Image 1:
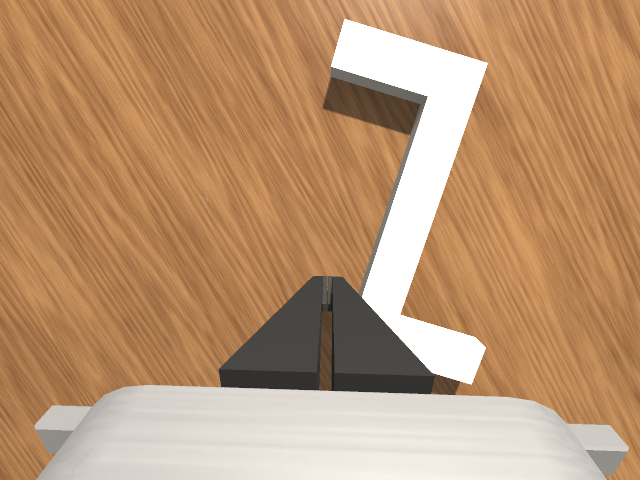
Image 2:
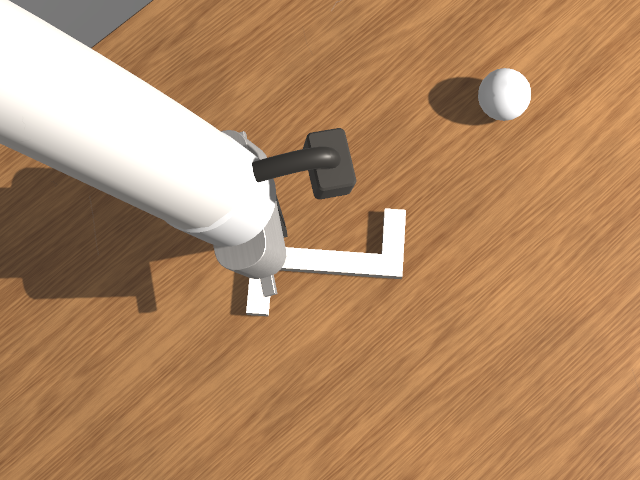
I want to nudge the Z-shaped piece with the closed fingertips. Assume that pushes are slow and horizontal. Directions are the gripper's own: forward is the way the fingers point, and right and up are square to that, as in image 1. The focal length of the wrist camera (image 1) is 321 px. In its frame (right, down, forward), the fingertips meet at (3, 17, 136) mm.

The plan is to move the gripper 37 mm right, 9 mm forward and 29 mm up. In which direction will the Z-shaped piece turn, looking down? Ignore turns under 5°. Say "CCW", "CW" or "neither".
CCW
